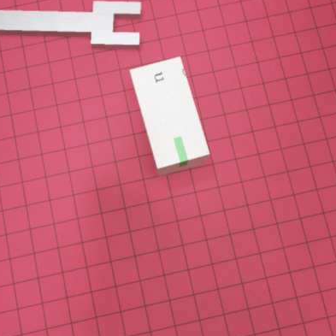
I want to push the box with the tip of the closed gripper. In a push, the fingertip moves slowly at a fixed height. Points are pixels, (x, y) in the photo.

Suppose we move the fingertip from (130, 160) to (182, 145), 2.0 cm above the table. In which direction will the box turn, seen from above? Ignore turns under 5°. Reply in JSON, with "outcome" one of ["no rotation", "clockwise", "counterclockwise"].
{"outcome": "counterclockwise"}
